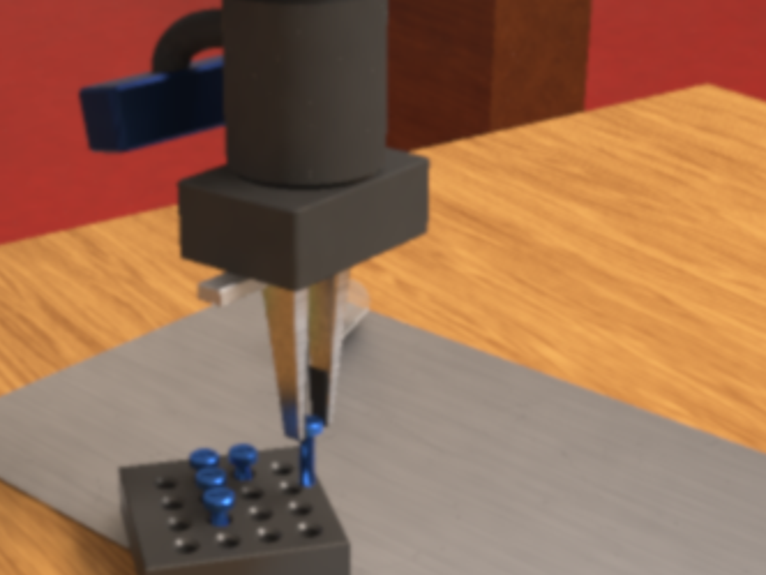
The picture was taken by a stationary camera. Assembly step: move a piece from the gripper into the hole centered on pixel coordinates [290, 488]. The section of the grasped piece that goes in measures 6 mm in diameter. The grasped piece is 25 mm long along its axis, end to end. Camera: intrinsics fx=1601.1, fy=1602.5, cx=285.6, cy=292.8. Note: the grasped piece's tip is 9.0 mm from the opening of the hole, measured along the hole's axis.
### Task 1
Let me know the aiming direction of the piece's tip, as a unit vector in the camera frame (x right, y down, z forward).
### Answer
[0.00, 0.95, 0.31]
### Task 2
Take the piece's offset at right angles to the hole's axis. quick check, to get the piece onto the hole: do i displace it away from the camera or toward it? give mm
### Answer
away from the camera, 11.5 mm
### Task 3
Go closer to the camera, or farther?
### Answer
Farther.
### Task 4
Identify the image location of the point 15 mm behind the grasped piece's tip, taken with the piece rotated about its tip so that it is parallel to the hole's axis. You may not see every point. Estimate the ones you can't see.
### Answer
(306, 447)
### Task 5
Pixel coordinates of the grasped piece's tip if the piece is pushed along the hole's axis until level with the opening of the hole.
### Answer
(306, 504)
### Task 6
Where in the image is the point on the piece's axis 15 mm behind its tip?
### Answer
(307, 445)
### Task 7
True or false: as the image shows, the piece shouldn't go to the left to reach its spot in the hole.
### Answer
False
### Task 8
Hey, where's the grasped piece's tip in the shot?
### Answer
(306, 483)
